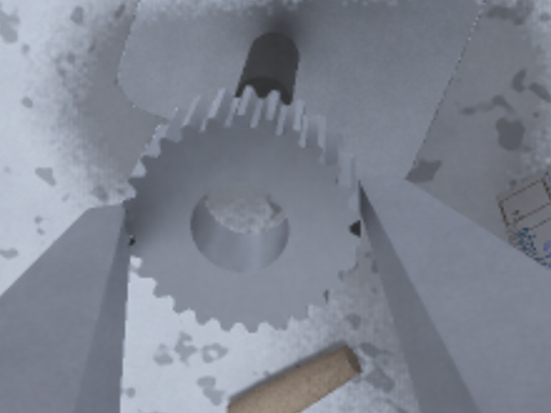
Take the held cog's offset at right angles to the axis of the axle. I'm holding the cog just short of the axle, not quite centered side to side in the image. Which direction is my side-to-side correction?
Leftward.
